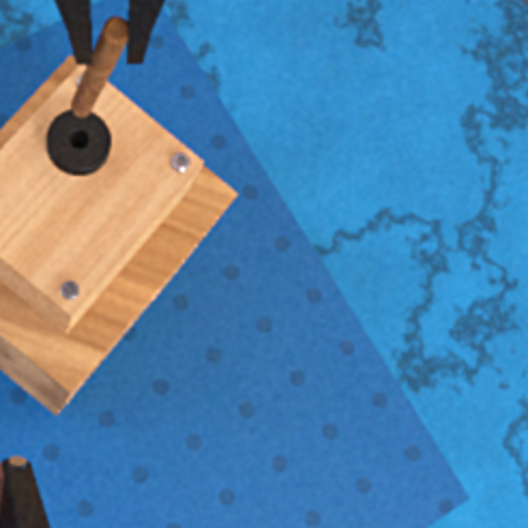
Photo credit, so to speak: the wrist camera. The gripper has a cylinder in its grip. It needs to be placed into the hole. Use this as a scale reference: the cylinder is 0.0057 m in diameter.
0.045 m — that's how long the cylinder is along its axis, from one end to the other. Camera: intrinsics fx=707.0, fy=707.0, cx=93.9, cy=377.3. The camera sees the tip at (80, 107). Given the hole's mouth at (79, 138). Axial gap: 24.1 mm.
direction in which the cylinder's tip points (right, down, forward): [-0.18, -0.03, 0.98]
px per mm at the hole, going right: 3.4
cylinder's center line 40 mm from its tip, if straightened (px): (97, 8)
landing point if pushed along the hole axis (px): (73, 148)
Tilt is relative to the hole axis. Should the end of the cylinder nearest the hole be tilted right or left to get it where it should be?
right
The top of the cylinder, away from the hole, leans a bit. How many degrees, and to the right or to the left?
6° to the right
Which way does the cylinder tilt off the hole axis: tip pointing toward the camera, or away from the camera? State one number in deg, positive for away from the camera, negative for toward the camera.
8
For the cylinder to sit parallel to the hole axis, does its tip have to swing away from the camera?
no
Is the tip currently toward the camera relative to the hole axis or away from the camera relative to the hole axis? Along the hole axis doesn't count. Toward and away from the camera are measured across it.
toward
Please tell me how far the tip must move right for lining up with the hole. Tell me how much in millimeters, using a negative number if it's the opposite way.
1
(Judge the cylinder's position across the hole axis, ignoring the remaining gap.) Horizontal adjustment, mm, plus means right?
1 mm
